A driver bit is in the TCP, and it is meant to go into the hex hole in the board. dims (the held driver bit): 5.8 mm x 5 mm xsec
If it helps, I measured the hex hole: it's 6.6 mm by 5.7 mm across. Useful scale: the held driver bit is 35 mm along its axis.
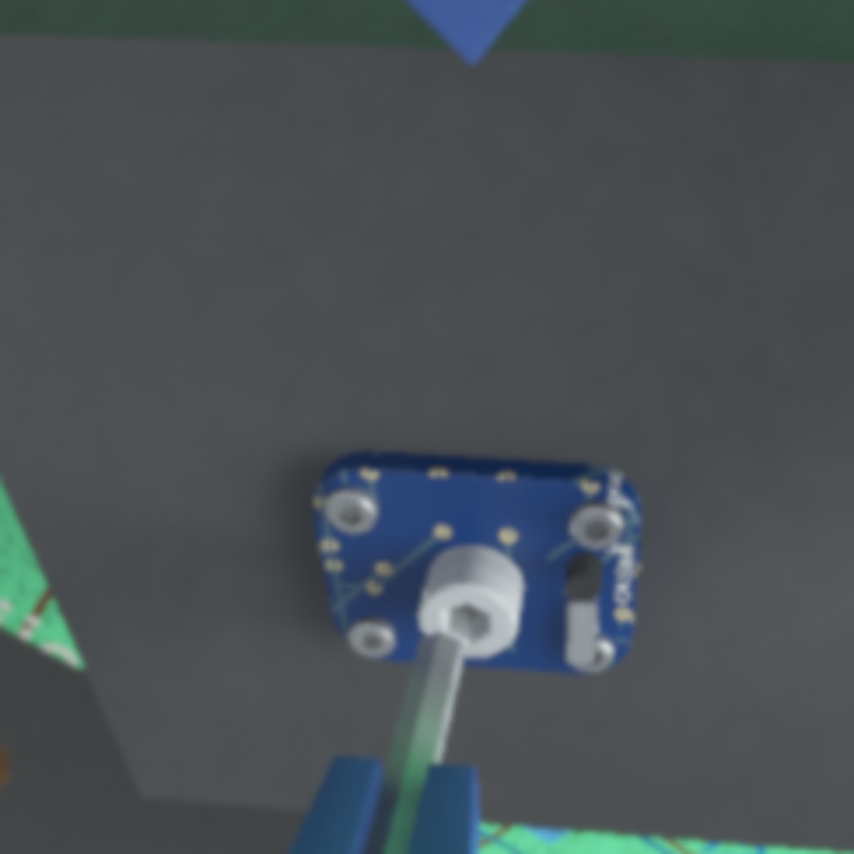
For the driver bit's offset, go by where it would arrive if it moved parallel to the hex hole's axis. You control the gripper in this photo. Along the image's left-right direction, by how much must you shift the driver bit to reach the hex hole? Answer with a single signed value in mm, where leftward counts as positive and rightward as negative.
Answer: -2.4 mm
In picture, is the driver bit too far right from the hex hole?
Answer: No
